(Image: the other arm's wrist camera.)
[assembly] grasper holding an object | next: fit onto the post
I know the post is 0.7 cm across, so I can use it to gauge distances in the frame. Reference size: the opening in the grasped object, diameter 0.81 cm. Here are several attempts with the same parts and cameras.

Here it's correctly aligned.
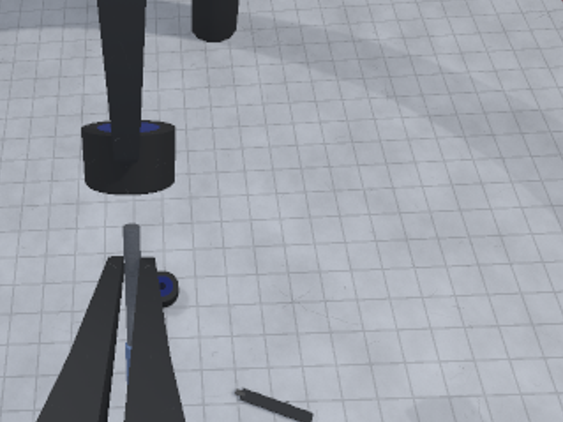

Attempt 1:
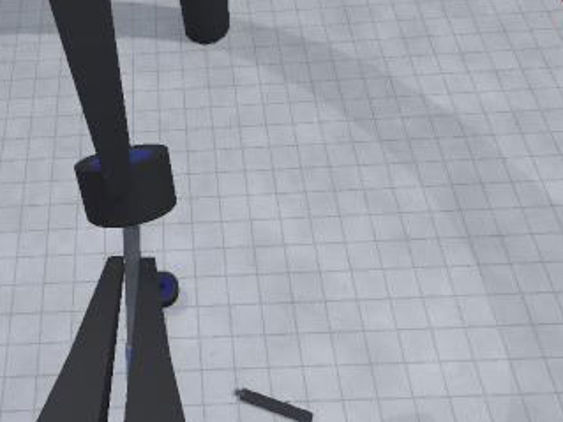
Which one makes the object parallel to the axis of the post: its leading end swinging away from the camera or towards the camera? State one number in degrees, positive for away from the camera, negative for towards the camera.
1
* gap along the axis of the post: 0.0095 m

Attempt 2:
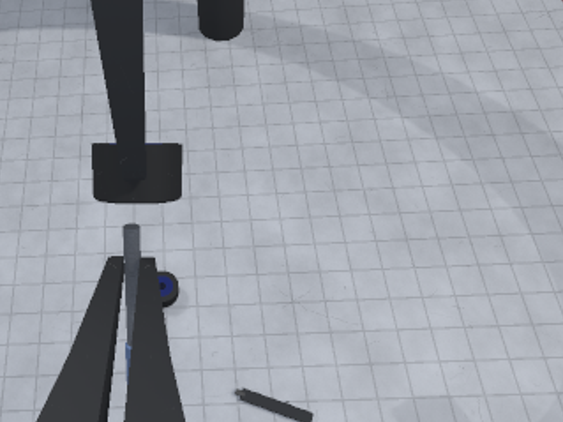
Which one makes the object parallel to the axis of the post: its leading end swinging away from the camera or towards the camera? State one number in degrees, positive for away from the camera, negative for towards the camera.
10
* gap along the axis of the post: 0.0118 m

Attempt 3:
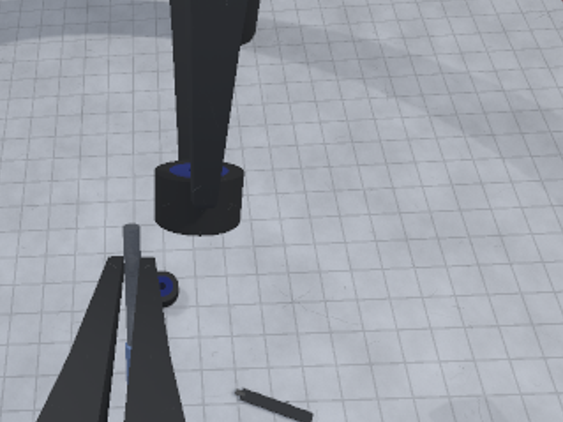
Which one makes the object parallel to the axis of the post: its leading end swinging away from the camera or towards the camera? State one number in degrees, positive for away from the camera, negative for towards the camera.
0
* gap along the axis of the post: 0.0018 m

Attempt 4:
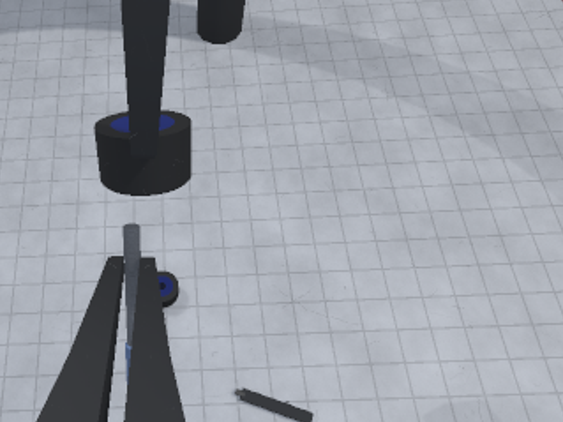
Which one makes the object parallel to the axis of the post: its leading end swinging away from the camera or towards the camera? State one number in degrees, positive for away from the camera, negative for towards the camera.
-7
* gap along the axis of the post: 0.0205 m

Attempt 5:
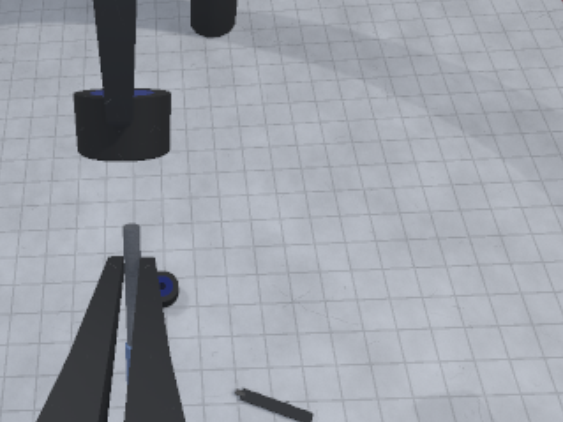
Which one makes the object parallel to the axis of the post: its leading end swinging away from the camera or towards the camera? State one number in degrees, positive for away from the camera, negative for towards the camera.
0
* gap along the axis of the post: 0.0299 m

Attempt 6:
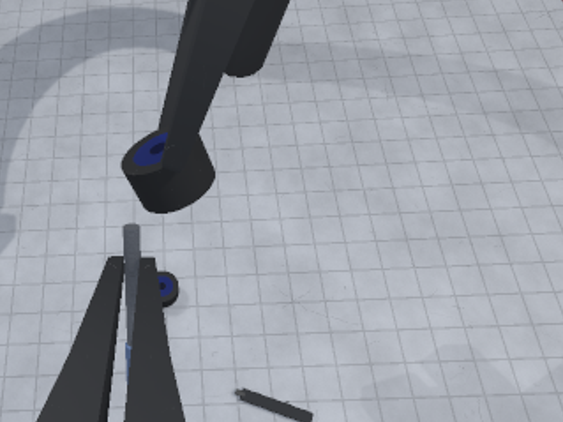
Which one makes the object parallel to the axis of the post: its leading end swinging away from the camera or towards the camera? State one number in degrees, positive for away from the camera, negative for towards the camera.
-15
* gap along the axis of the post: 0.0100 m

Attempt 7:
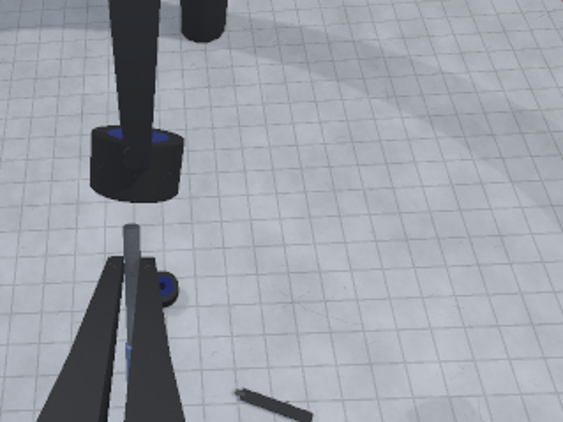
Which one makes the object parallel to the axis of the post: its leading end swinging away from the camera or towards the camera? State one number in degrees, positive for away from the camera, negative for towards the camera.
-1
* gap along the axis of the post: 0.0155 m
